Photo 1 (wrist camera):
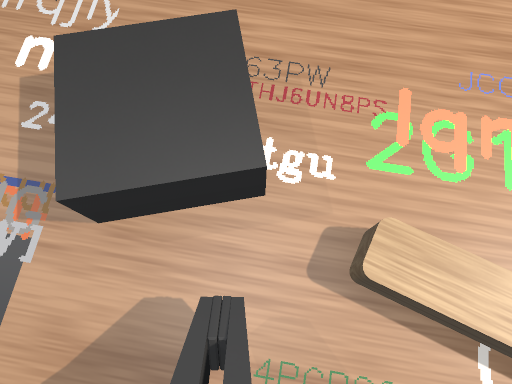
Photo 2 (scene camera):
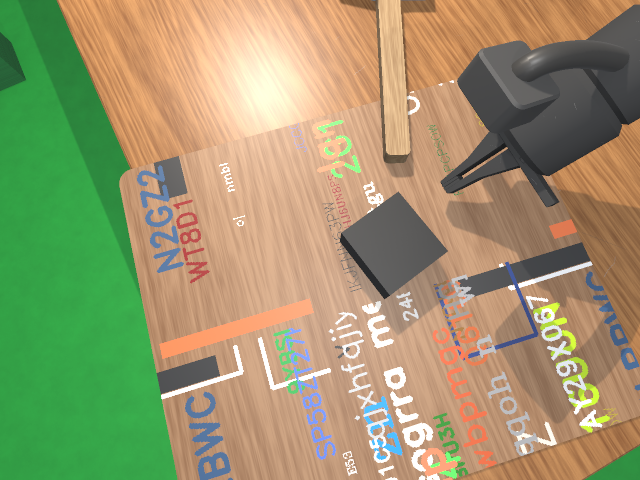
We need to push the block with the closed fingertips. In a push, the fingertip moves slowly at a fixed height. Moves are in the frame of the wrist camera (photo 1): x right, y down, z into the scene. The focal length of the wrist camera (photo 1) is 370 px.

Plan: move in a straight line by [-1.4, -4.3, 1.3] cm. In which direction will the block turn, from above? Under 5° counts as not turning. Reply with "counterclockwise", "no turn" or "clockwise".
no turn

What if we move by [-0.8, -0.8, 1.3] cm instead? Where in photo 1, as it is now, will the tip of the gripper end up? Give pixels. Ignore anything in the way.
[201, 273]

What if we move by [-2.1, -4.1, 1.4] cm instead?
[162, 169]

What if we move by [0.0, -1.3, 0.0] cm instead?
[223, 263]
